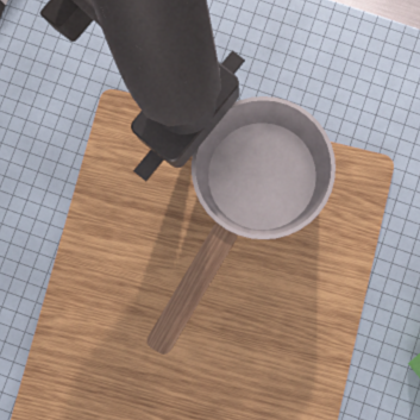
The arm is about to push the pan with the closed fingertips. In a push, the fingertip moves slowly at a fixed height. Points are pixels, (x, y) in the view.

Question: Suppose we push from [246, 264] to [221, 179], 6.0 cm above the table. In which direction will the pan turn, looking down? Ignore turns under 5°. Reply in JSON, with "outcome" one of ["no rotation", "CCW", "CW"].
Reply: {"outcome": "CW"}
